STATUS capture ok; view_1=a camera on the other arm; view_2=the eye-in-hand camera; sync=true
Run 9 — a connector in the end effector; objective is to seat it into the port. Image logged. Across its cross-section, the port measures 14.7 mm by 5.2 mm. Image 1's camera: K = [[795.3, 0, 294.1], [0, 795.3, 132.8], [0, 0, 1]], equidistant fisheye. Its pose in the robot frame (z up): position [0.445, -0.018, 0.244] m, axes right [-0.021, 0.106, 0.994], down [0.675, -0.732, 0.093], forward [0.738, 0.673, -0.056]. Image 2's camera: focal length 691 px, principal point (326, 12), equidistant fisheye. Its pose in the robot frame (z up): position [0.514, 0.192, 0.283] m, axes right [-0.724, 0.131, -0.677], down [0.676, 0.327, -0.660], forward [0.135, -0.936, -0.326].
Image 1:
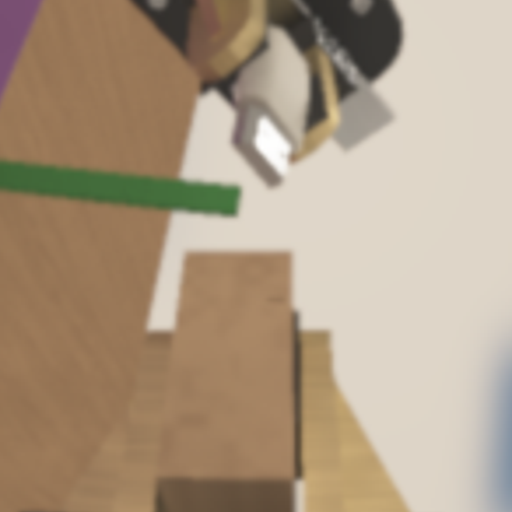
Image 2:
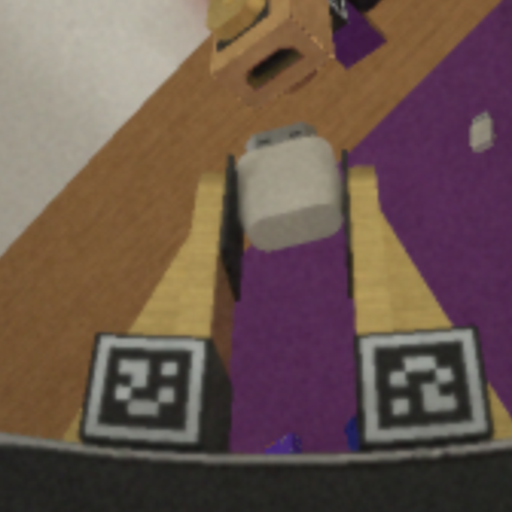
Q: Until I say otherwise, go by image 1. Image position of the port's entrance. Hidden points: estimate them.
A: (243, 305)
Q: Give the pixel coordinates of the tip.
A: (260, 165)
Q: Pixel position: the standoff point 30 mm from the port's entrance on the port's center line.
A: (250, 184)
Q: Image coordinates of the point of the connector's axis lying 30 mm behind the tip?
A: (281, 54)
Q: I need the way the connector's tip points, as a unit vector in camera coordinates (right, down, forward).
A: [-0.12, 0.74, -0.66]
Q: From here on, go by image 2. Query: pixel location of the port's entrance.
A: (271, 66)
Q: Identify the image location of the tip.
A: (280, 137)
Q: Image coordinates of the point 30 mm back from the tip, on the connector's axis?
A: (295, 227)
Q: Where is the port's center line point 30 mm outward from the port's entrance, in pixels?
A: (270, 154)
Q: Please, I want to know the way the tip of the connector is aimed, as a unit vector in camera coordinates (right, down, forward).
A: [-0.13, -0.31, 0.94]
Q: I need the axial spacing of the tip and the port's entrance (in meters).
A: 0.0299 m
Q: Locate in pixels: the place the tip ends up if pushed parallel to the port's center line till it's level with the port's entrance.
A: (280, 50)
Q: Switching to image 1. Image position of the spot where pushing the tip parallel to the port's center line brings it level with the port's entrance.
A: (254, 285)
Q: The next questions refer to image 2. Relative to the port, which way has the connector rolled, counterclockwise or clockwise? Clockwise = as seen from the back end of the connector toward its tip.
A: Clockwise
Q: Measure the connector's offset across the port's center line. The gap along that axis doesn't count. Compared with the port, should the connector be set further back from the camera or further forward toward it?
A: Further back
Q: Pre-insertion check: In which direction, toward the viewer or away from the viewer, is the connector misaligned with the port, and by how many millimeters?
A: Toward the viewer, 4.7 mm
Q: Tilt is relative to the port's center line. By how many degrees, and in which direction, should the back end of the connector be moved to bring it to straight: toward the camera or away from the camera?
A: 13°, away from the camera
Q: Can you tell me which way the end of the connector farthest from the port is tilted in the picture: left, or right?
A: Right
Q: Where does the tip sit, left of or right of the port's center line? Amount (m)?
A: Right, 0.0021 m
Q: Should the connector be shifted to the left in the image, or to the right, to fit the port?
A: It should be shifted to the left.
